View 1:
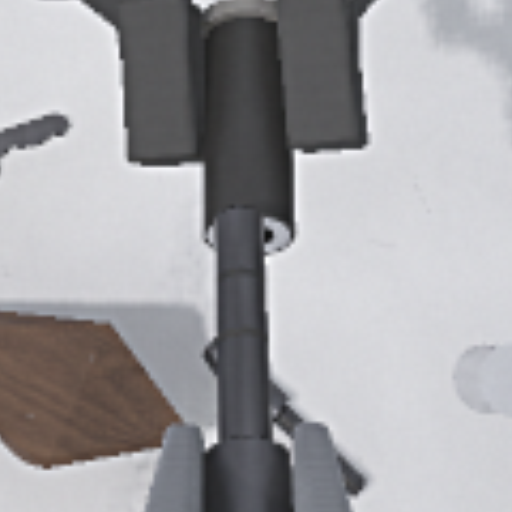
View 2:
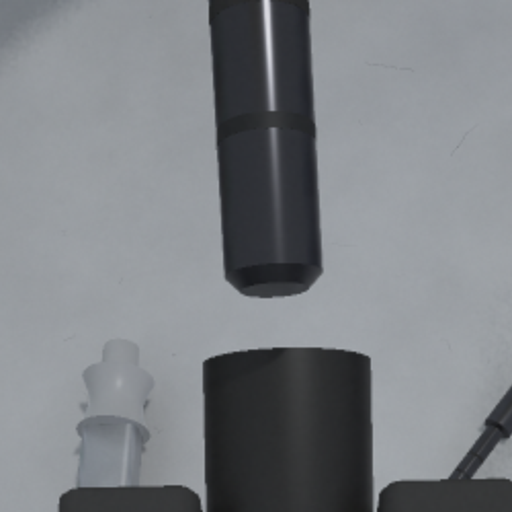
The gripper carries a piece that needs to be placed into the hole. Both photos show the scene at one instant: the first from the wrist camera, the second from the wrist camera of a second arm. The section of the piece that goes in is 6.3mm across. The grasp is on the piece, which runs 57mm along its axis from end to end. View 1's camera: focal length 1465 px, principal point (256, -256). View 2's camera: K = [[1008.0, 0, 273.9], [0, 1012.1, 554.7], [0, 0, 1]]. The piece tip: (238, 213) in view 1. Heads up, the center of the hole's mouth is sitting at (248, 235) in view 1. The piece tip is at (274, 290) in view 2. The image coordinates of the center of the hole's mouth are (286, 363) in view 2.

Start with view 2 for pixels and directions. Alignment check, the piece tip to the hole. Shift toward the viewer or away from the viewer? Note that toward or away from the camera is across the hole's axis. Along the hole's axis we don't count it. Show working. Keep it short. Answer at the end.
View 2: tip at (274, 290), hole at (286, 363)
View 1: tip at (238, 213), hole at (248, 235)
Let g be the gap along the axis, d the offset away from view 2's camera, and s the offset to the right in view 2
s ≈ -0.7 mm
In view 2 it looks 4.6 mm out along the axis: 0.99 g - 0.17 d = 4.6
In view 1 it looks -2.7 mm out along the axis: 0.9 g + 0.43 d + 0.08 s = -2.7
Solving: g = 2.6 mm, d = -11.7 mm
Final answer: Away
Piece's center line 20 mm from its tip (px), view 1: (243, 368)
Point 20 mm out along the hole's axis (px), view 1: (249, 386)
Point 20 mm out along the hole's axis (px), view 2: (281, 95)
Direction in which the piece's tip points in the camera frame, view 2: [0.06, 1.00, 0.05]
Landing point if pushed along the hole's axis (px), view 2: (275, 332)
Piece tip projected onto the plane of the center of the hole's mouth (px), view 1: (238, 194)
